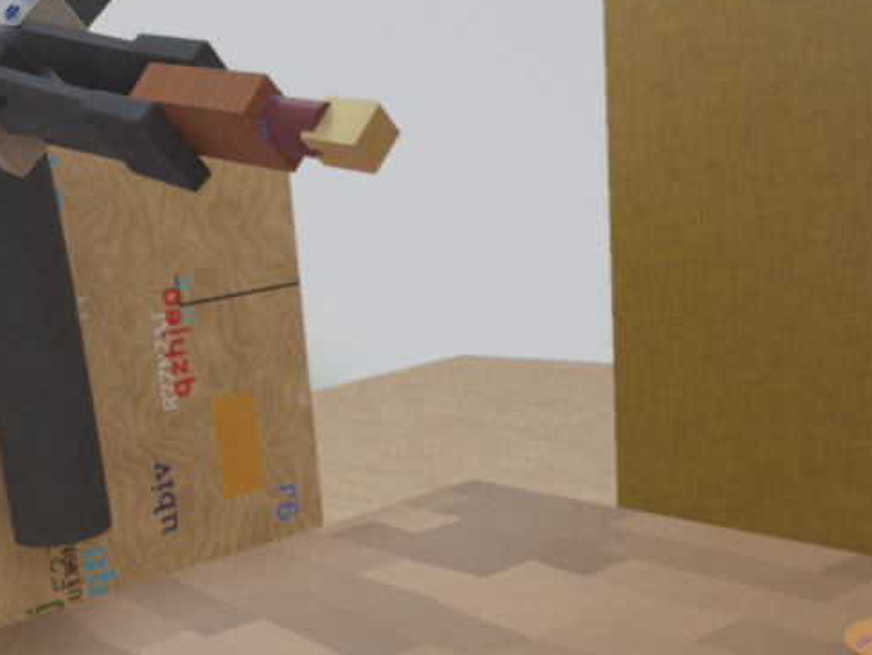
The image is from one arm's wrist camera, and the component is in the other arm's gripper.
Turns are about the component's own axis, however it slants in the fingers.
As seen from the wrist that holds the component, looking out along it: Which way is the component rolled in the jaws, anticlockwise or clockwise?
clockwise
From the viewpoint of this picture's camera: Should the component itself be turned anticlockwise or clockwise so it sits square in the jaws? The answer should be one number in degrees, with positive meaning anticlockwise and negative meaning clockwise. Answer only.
-6
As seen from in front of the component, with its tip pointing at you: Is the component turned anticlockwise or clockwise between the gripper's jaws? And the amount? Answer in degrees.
6° anticlockwise
